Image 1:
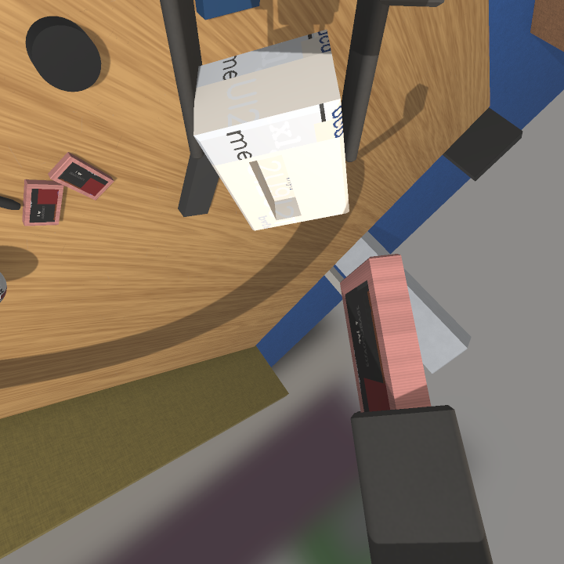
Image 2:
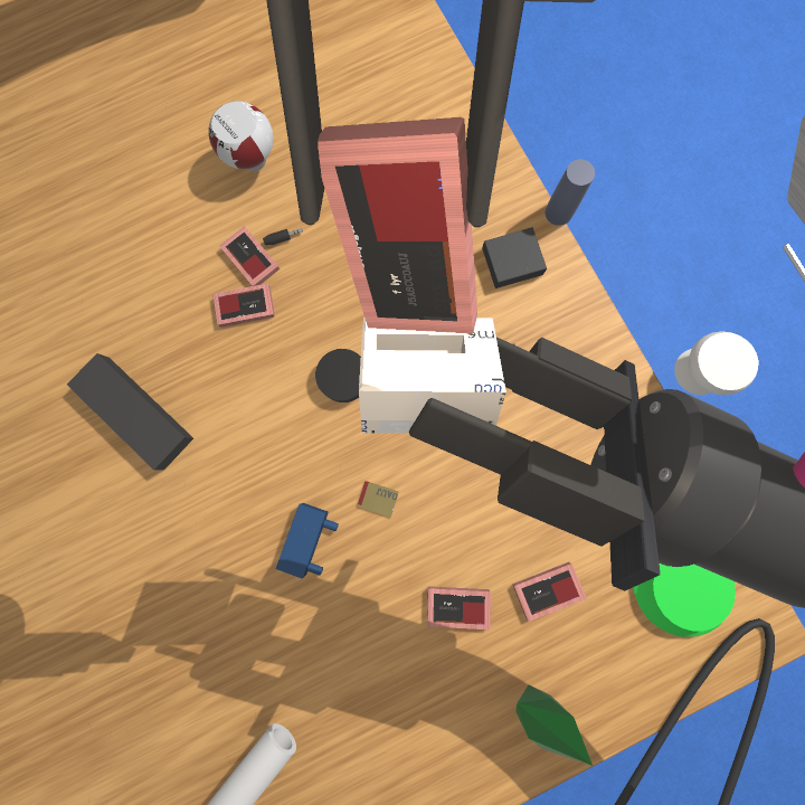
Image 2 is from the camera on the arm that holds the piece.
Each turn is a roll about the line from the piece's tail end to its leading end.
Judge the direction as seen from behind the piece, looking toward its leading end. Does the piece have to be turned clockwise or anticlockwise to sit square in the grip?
Anticlockwise
